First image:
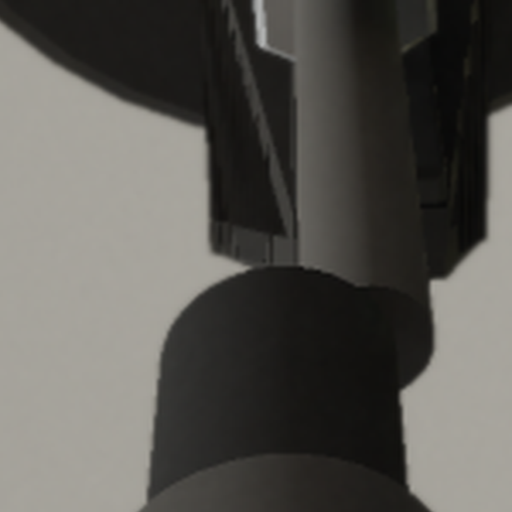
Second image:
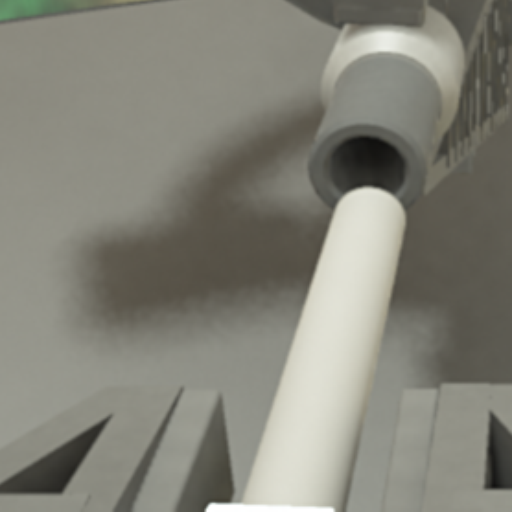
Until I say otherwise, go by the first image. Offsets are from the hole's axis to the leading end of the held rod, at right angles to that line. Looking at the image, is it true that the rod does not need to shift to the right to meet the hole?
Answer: Yes
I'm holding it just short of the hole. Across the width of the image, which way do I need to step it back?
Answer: To the left.
